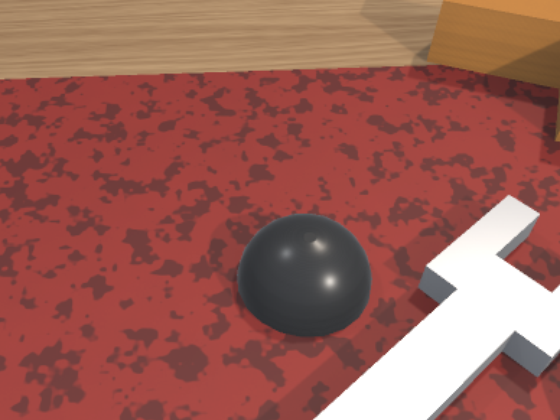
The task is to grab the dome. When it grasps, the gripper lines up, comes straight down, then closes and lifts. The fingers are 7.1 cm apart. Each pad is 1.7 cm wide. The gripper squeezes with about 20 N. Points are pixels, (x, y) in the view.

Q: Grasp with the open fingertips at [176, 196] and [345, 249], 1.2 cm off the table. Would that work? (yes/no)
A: no
